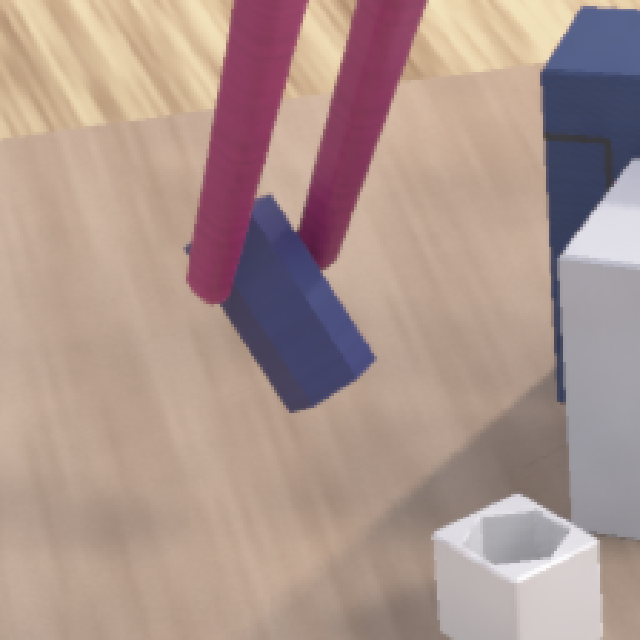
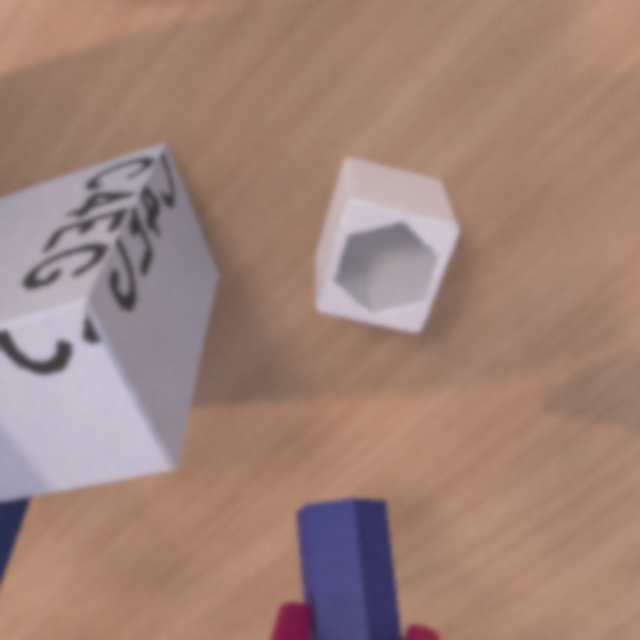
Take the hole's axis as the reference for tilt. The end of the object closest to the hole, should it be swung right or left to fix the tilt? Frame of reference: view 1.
It should be swung left.
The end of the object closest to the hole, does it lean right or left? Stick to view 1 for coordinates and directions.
It leans right.
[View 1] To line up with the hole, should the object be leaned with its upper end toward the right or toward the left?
Its upper end should be leaned toward the right.
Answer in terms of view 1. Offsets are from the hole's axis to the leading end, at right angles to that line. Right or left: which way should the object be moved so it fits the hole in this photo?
right
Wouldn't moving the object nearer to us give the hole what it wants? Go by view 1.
Yes
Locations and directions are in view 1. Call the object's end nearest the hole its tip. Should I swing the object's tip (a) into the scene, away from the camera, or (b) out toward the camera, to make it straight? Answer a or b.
a
